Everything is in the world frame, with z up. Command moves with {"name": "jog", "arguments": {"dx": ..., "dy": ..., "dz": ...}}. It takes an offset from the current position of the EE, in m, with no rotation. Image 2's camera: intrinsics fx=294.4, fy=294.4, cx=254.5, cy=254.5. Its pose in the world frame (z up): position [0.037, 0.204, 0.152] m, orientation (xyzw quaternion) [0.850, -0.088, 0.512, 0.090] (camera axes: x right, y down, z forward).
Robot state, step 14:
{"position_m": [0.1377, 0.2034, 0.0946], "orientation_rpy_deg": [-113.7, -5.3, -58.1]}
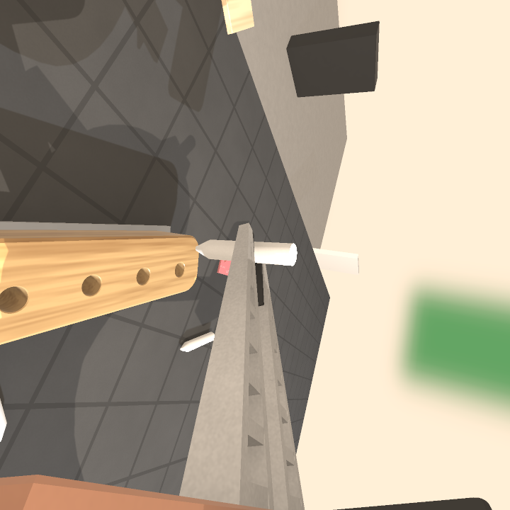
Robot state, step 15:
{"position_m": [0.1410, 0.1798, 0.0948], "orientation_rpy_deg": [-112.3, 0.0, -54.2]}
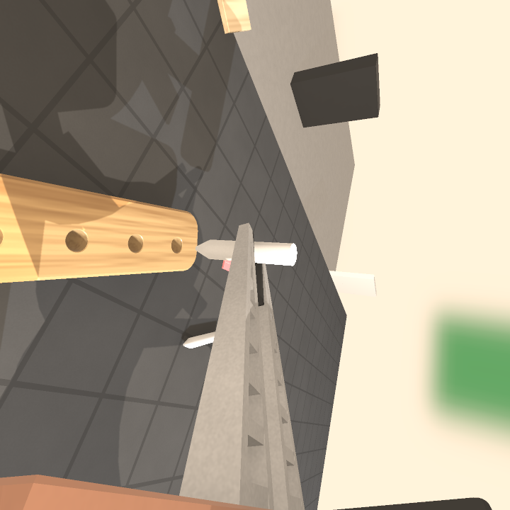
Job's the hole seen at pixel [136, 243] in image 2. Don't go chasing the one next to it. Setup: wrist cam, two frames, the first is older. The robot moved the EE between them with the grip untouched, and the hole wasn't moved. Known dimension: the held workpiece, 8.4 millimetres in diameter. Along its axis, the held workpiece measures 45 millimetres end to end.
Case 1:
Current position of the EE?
[0.1410, 0.1798, 0.0948]
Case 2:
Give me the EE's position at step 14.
[0.1377, 0.2034, 0.0946]
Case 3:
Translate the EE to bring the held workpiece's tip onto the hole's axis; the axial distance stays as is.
{"name": "jog", "arguments": {"dx": -0.0020, "dy": 0.0011, "dz": 0.0000}}
